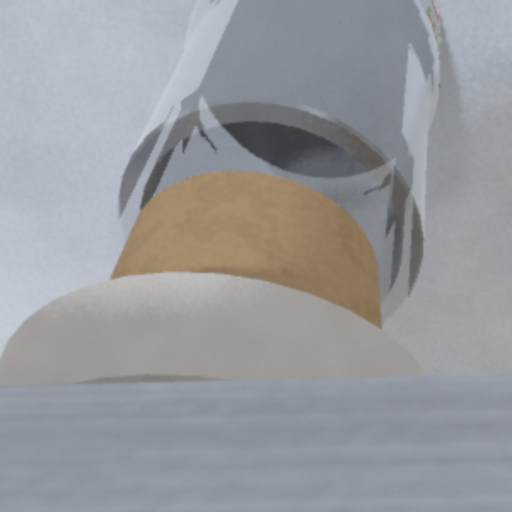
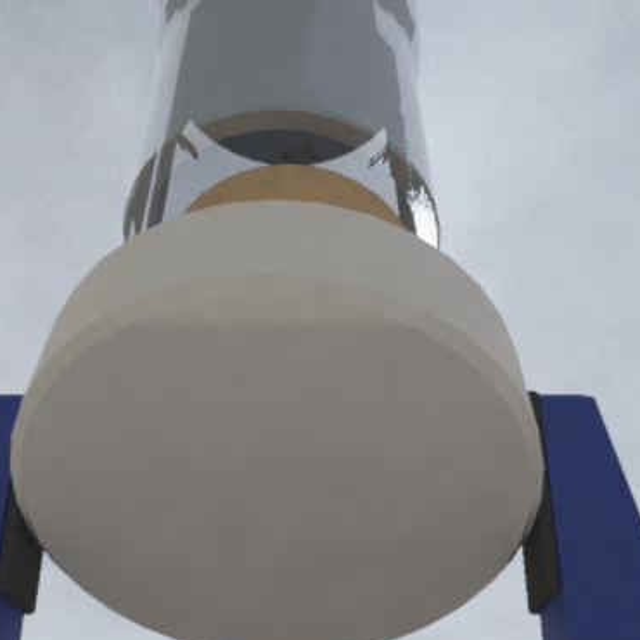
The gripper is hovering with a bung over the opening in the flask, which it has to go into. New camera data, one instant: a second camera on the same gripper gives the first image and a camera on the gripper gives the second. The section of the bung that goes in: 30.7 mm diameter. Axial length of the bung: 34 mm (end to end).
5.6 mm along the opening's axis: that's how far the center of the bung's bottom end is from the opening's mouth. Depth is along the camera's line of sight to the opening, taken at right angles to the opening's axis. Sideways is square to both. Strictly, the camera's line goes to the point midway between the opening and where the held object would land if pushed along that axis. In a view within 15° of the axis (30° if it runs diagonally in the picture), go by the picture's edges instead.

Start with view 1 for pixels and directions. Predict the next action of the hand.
Tilt the bung's back end 3.6 degrees left and 7.0 degrees closer to the camera, pivoting on its leading end. Shift the bung 1.1 mm right. Then slide it straight in.
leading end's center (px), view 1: (256, 269)
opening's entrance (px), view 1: (273, 242)
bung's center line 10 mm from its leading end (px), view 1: (246, 334)
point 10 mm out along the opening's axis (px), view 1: (260, 293)
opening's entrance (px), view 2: (282, 252)
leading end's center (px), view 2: (291, 283)
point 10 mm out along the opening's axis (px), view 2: (280, 310)
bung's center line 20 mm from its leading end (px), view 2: (284, 398)
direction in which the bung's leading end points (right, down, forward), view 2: [0.00, -0.65, 0.76]
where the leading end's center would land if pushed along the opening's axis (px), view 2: (292, 252)
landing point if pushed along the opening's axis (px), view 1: (264, 242)
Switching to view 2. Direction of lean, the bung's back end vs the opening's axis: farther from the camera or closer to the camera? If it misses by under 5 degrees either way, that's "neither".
closer
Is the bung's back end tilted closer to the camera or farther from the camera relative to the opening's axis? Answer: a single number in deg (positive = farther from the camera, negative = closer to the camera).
-7.7
